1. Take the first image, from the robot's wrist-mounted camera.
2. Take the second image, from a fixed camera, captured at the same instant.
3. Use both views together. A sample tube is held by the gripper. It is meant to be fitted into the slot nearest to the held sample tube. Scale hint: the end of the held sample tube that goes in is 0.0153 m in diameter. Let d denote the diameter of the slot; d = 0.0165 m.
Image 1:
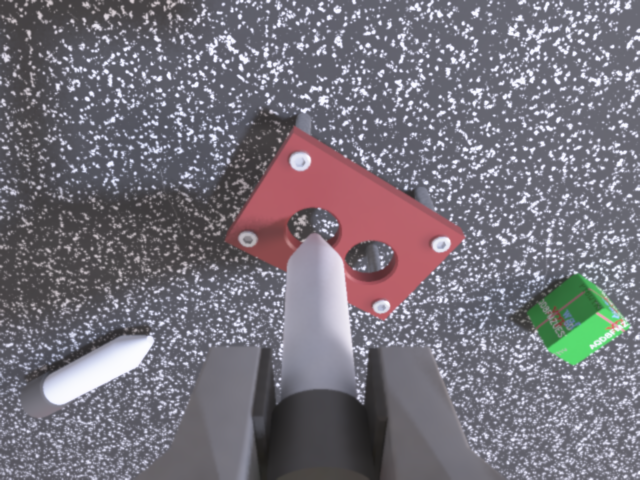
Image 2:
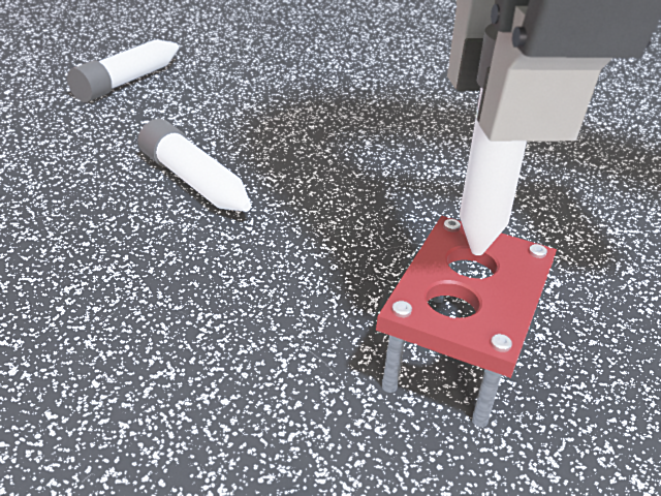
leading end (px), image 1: (314, 238)
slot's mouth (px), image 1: (312, 232)
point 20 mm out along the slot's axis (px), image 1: (311, 272)
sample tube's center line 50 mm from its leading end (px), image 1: (318, 378)
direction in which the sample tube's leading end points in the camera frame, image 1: [-0.03, -0.58, 0.81]
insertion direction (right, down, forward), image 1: [0.00, -0.55, 0.83]
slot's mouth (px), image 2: (472, 261)
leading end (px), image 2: (477, 251)
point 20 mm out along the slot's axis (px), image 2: (483, 210)
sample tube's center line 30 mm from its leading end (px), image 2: (492, 173)
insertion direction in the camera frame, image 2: [-0.06, 0.81, 0.59]
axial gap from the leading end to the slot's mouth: 4.4 mm
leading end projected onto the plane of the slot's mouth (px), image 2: (474, 262)
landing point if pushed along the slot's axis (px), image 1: (314, 230)
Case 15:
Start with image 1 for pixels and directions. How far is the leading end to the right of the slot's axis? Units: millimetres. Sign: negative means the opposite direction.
0.6
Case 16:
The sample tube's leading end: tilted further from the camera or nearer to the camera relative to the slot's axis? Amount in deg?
nearer, 2°
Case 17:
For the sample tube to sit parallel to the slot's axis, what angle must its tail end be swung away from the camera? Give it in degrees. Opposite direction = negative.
-2
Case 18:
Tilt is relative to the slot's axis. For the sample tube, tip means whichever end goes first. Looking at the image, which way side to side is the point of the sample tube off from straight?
Left
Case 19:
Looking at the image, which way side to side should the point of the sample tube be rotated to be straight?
Right
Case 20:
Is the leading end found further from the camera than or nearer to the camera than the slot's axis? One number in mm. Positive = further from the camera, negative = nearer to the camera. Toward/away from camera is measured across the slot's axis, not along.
-0.7
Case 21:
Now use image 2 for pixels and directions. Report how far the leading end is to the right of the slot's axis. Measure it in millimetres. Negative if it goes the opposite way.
0.8
